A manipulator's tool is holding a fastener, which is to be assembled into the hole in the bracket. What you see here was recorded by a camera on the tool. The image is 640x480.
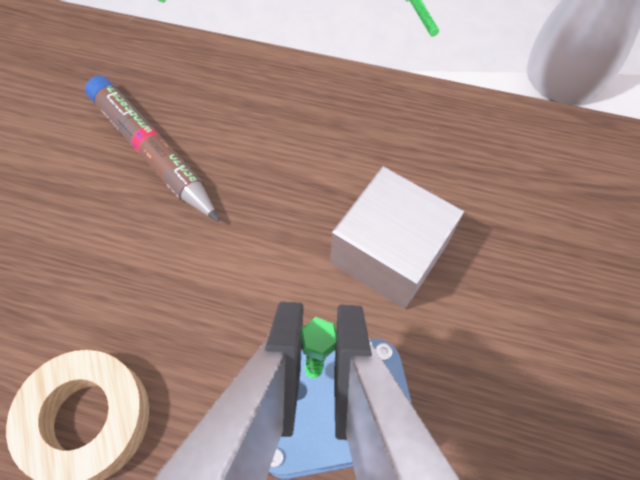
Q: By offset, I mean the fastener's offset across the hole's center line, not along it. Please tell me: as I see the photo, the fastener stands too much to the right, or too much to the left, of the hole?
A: Too much to the right
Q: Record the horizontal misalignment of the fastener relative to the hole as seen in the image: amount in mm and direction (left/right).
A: 5.5 mm right
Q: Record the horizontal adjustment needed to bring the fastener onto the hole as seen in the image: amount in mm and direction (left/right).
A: 5.5 mm left
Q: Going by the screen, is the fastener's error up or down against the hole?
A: The error is up on the screen.
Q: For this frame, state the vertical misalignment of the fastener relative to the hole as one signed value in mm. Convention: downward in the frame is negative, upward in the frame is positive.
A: +4.7 mm
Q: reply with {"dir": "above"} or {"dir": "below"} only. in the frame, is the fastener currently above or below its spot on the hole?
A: {"dir": "above"}
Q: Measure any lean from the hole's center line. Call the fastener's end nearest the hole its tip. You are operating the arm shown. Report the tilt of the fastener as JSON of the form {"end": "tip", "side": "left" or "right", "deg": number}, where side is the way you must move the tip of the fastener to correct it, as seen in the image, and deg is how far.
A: {"end": "tip", "side": "right", "deg": 2.2}
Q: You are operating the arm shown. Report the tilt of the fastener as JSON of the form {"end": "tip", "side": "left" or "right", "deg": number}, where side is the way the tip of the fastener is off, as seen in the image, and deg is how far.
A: {"end": "tip", "side": "left", "deg": 2.2}
